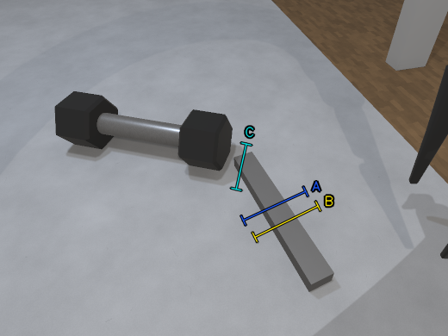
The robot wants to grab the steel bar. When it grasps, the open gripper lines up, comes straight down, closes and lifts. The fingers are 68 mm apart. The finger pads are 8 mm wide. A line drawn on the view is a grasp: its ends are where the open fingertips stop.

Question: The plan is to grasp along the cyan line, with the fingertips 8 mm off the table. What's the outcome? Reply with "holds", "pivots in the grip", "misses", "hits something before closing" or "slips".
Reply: slips
